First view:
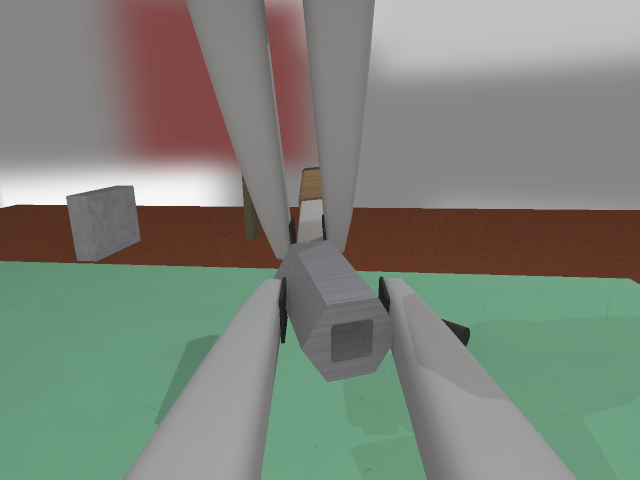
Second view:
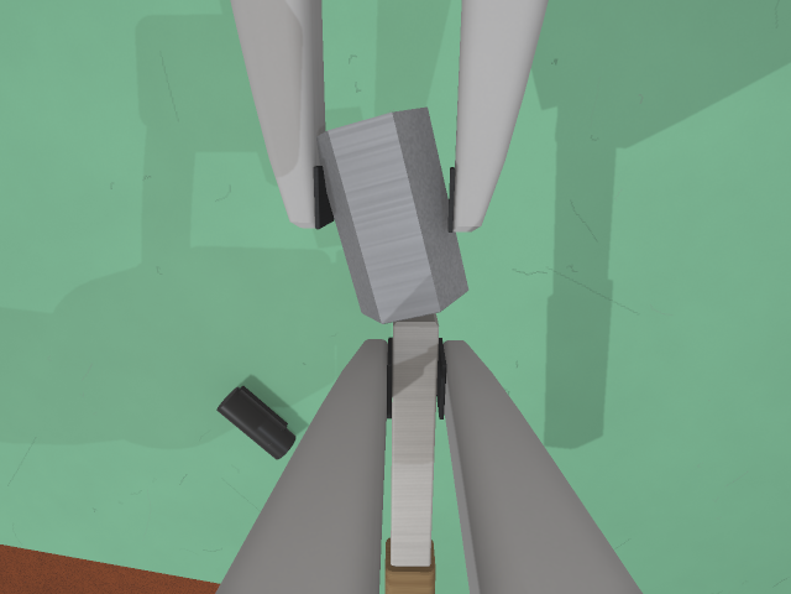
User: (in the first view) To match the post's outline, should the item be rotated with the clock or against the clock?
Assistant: against
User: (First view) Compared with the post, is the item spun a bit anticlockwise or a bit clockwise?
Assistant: clockwise
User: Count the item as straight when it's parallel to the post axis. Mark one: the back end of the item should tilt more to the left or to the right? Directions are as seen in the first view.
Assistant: left
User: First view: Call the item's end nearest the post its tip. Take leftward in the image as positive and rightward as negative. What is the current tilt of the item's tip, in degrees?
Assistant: 14.9°
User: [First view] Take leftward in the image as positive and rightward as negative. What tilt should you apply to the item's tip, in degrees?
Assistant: -14.9°
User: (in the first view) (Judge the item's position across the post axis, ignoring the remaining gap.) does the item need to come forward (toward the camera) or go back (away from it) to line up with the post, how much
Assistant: back, 2 mm
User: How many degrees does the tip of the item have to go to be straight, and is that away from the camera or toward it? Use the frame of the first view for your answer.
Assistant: 1.9°, toward the camera
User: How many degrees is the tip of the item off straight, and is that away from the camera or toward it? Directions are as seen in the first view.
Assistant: 1.9°, away from the camera
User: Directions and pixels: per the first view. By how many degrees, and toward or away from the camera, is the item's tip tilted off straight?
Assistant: 1.9 degrees, away from the camera.
